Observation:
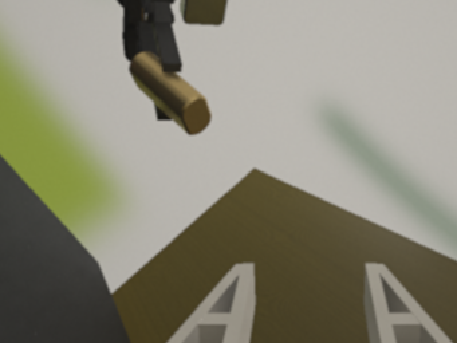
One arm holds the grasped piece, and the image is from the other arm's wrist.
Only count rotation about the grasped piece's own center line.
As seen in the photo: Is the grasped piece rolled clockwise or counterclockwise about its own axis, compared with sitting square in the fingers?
Counterclockwise
